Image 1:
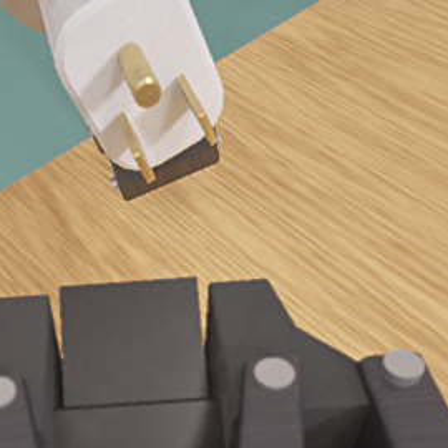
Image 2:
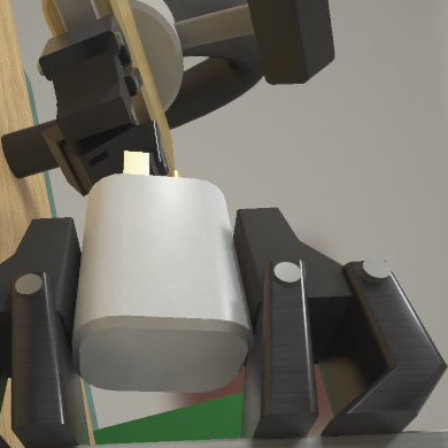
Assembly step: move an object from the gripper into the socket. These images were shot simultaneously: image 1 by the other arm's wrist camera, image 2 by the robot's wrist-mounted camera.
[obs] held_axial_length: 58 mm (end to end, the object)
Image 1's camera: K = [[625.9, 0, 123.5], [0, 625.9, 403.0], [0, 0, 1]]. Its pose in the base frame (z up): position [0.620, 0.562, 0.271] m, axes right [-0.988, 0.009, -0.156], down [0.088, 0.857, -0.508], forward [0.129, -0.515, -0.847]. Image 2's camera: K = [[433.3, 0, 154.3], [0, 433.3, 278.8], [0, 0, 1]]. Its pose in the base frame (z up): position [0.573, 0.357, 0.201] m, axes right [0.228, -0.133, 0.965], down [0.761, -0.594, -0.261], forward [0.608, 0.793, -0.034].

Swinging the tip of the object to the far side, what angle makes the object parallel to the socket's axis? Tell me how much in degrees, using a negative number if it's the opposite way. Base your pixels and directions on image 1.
30
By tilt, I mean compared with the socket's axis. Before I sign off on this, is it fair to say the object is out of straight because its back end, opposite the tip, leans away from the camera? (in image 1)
Yes
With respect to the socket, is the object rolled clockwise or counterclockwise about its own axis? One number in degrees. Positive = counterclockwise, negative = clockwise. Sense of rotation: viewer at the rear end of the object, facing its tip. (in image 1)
-23
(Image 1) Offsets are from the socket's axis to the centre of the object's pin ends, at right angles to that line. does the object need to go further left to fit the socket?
yes
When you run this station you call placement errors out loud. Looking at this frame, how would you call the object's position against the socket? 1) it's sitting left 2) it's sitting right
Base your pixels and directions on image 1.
2
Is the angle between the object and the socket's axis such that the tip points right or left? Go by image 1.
Right
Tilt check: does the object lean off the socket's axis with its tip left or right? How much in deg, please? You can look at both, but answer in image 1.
9° right
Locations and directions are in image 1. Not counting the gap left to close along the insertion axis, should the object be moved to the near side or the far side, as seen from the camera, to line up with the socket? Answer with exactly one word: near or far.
near
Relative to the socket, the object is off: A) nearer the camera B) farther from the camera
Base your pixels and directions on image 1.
B
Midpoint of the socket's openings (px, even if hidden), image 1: (129, 306)
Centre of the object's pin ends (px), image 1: (163, 125)
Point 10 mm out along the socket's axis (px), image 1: (125, 247)
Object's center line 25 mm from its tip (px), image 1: (136, 67)
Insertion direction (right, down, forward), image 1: [0.06, 0.98, -0.17]
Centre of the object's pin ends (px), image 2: (153, 175)
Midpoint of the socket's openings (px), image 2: (119, 167)
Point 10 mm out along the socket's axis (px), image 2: (132, 175)
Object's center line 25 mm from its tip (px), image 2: (156, 239)
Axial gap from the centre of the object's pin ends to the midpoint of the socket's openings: 32 mm
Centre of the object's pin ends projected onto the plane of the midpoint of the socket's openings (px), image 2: (107, 148)
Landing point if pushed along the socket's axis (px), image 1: (178, 304)
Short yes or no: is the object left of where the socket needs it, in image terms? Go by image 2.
Yes
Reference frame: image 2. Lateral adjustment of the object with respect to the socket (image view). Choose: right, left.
Right
